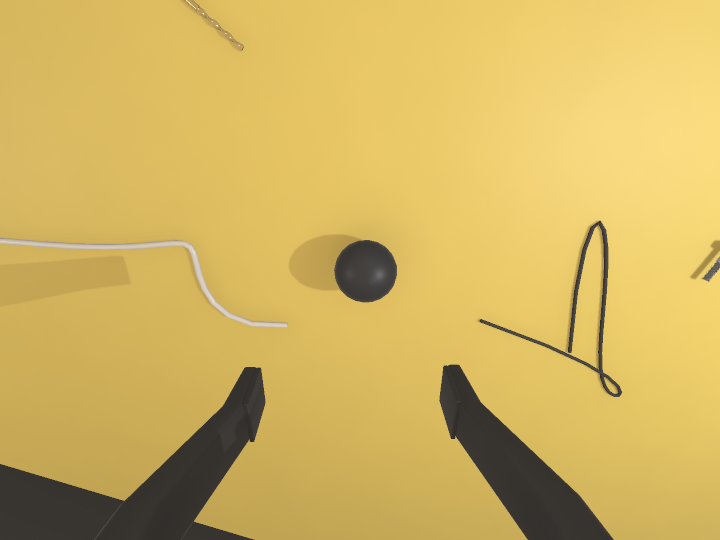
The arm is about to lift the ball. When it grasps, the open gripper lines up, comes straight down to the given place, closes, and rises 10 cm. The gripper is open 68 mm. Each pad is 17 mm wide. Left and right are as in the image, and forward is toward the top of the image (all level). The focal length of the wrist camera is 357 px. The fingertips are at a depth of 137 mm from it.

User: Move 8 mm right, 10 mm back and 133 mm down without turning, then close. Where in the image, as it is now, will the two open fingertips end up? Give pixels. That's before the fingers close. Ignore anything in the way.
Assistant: [316, 268] and [408, 268]

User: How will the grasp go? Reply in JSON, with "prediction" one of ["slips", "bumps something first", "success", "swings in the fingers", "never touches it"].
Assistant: {"prediction": "success"}
